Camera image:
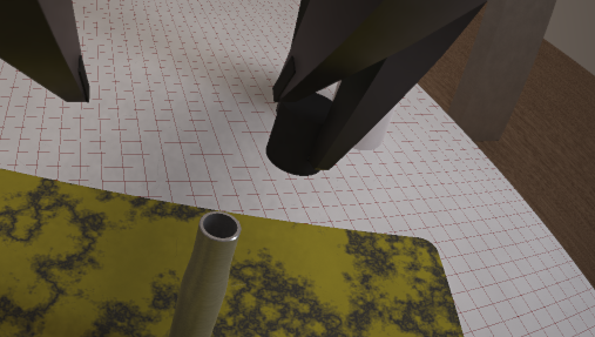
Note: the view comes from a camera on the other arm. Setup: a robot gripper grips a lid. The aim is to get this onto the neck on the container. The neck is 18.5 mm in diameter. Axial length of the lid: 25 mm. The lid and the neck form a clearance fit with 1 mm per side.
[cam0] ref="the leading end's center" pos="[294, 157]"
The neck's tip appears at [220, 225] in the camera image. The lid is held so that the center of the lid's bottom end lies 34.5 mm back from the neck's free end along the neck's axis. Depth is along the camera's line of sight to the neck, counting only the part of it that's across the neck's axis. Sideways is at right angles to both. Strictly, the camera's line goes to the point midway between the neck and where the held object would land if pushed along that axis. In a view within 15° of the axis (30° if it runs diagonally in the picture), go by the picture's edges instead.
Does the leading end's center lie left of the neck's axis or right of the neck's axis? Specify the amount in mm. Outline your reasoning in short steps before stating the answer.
Leading end at [294, 157], neck at [220, 225]
Gap along the axis ≈ 34.5 mm
Pushed straight on, it lands at [274, 217]
Its miss has a component of 49.3 px right
Scale that way ≈ 2.25 px/mm
Offset = 49.3 / 2.25 = 21.9 mm
Answer: Right, 21.9 mm
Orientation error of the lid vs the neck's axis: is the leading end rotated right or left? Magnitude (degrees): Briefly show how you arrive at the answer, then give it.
Leading end at [294, 157]
20 mm back along its center line: [308, 116]
If it were straight, that would be at [306, 116]
The difference has a component of 2.1 px right
At about 2.53 px/mm, that's 2.1 / 2.53 = 0.8 mm
Its back end leans asin(0.8 / 20) = 2° that way, so its leading end points left
Answer: Left, 2°
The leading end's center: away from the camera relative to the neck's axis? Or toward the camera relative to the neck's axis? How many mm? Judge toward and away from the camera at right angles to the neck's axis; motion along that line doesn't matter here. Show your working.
Leading end at [294, 157], neck at [220, 225]
Gap along the axis ≈ 34.5 mm
Pushed straight on, it lands at [274, 217]
Its miss has a component of 22.4 px away from the camera
Scale that way ≈ 1.54 px/mm
Offset = 22.4 / 1.54 = 14.5 mm
Answer: Away, 14.5 mm
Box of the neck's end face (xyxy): [199, 210, 241, 241]
